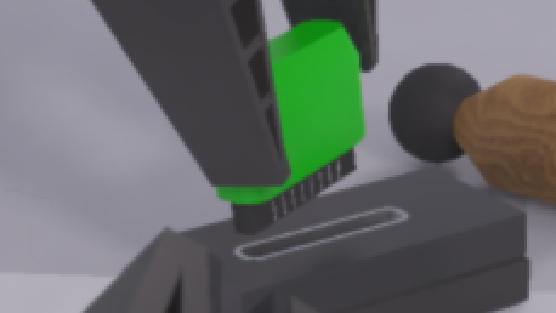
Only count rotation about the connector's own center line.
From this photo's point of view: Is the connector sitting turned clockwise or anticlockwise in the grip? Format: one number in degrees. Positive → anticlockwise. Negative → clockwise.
-12
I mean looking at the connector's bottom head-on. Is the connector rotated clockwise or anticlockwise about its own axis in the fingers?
Anticlockwise
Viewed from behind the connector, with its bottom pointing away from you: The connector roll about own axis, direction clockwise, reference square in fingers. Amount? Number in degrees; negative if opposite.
12
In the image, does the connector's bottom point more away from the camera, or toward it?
Away
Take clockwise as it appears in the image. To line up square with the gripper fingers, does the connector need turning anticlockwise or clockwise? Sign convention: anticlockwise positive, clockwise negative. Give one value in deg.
12
